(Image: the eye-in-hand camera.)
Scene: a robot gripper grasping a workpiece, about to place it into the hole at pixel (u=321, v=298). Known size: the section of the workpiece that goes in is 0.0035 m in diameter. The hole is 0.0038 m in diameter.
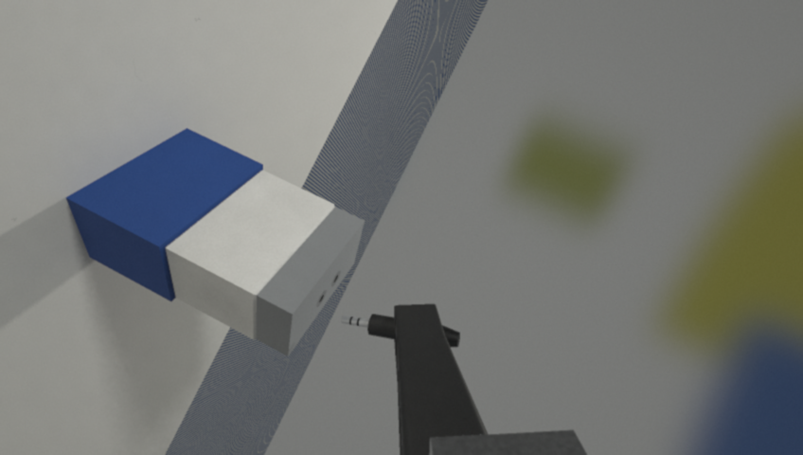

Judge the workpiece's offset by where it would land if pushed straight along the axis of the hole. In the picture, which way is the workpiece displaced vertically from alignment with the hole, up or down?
Down
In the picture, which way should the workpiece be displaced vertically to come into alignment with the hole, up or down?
Up
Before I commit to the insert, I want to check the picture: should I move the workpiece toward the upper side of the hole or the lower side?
Move it toward the upper side in the picture.
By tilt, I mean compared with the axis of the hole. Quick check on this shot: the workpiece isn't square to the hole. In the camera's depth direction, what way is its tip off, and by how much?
Away from the camera, 15°
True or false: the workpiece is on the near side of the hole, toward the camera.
False
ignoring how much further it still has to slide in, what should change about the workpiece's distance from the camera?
make it closer
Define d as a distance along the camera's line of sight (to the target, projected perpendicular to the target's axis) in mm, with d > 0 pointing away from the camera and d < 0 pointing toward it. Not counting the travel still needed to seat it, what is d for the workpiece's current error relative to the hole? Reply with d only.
6.2
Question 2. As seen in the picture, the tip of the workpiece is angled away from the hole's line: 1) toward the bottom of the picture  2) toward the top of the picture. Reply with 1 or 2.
1
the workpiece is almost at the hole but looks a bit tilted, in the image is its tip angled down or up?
its tip is angled down.
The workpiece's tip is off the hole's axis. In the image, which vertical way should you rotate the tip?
Up
